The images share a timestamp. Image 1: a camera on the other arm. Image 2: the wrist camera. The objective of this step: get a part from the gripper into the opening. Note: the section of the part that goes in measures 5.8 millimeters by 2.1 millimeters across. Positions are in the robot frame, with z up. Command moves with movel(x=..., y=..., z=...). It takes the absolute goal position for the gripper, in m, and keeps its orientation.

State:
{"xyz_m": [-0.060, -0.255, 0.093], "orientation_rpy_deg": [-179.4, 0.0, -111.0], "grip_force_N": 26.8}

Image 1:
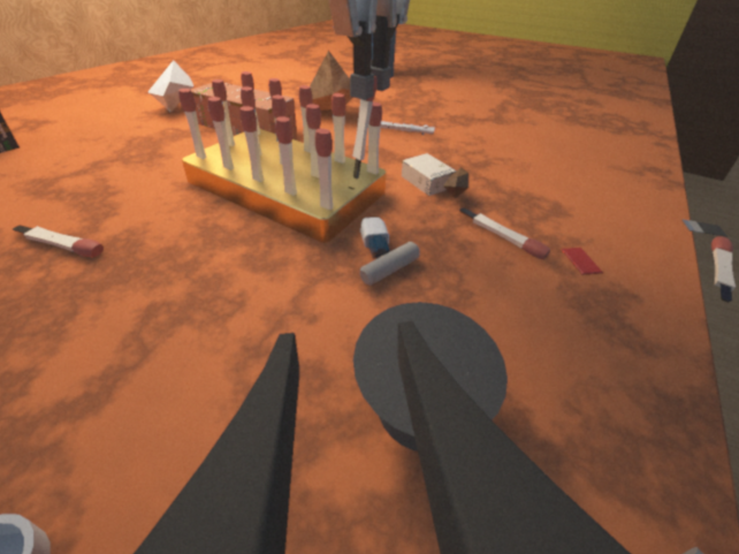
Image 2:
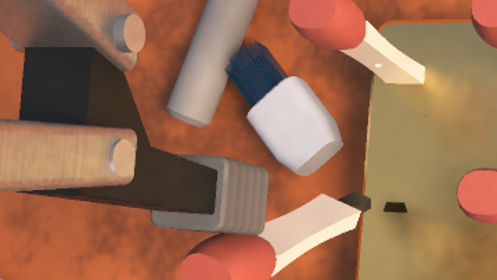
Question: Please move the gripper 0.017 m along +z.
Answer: movel(x=-0.060, y=-0.255, z=0.110)
